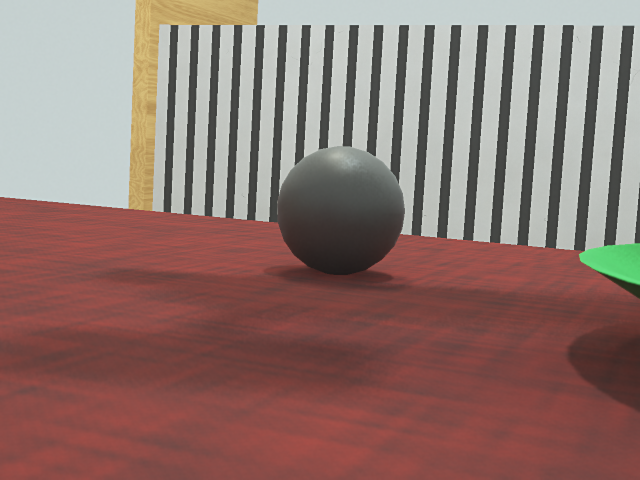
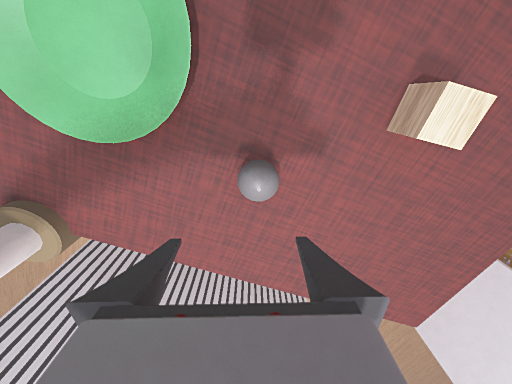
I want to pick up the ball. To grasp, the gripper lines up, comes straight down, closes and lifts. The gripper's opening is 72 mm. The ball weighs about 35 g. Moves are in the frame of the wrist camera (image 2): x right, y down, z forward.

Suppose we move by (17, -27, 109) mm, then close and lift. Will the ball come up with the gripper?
No.

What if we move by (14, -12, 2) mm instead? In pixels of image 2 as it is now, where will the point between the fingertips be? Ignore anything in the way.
(261, 219)

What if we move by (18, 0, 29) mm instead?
(265, 230)
